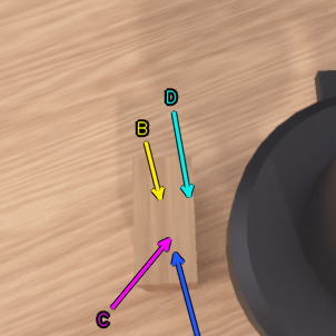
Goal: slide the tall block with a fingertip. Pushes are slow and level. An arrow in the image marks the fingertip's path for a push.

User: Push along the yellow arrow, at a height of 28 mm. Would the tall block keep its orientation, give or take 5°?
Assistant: Yes
